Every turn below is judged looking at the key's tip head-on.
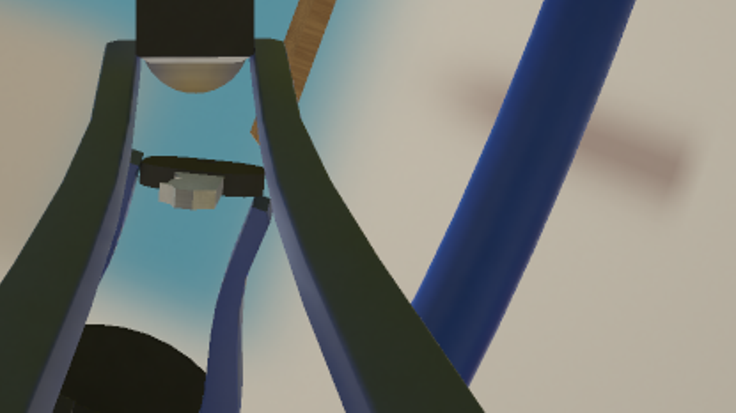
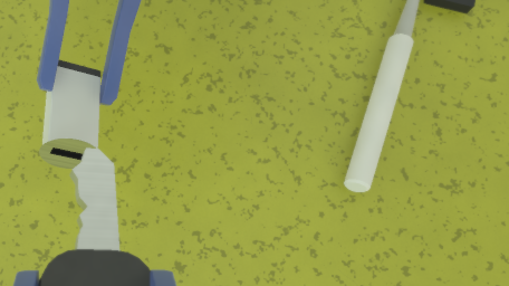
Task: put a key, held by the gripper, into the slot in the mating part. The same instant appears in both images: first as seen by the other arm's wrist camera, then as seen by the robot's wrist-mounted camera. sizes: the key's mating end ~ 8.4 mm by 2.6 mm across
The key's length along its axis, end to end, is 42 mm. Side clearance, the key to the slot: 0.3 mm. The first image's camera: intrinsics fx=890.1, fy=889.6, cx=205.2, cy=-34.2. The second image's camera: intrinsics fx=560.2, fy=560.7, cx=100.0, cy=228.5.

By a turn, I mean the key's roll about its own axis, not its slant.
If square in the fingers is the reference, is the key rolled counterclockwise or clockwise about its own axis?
Counterclockwise
